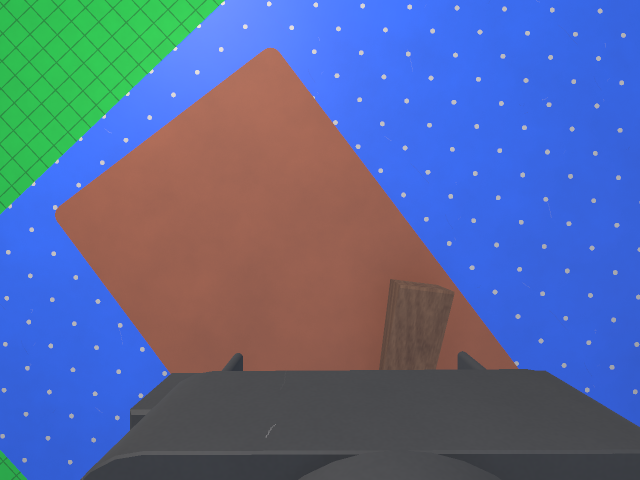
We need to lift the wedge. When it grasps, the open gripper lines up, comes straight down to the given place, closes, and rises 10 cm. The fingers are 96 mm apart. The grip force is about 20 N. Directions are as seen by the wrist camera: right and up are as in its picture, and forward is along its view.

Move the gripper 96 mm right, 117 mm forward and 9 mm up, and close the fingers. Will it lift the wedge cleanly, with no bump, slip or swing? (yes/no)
no
